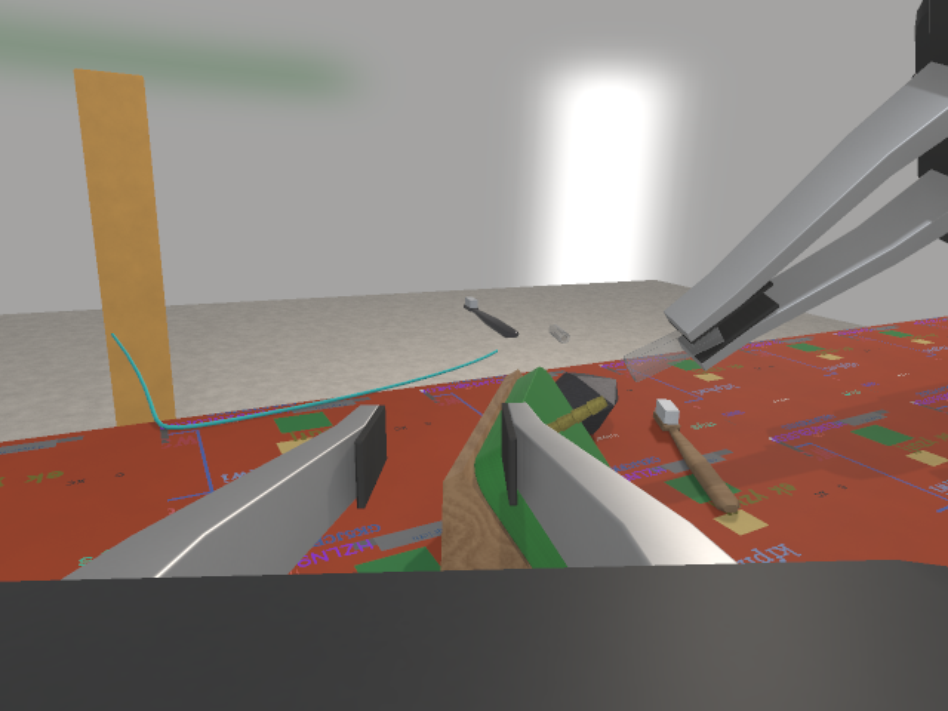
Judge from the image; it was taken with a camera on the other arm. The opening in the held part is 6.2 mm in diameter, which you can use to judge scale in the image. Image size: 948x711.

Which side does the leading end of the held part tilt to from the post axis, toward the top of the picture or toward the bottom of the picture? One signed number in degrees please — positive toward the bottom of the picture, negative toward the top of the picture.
-3
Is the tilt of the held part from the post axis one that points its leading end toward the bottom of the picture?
No
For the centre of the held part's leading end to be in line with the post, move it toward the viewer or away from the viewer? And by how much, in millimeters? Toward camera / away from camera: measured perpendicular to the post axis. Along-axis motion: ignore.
Can't tell exactly from this view: somewhere between 11.0 mm toward and 2.0 mm away. A closer look or another angle would help.
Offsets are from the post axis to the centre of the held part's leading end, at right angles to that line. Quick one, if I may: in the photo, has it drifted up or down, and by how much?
Up, 5.9 mm
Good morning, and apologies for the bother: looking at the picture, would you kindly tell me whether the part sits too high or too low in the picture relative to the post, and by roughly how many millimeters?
Too high, by 5.9 mm
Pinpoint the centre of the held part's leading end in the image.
(629, 369)
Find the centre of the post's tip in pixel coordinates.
(604, 400)
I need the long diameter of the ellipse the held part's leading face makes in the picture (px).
29 px
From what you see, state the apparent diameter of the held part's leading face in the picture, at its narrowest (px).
3 px
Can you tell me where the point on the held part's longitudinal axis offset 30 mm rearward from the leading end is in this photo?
(702, 334)
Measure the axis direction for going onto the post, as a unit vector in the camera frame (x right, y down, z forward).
[-0.81, 0.50, 0.30]
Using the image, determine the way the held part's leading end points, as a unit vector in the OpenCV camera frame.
[-0.84, 0.45, 0.29]
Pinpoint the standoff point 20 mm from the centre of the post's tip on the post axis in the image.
(650, 375)
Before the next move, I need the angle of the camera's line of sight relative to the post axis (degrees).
79°
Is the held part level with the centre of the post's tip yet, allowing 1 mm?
No
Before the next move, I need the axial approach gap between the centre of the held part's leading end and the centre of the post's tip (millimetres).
13.5 mm
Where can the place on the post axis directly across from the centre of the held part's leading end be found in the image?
(635, 384)
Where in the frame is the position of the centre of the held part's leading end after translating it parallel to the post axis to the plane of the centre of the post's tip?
(600, 385)
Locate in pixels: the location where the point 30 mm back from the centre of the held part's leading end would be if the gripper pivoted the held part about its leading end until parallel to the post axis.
(699, 330)
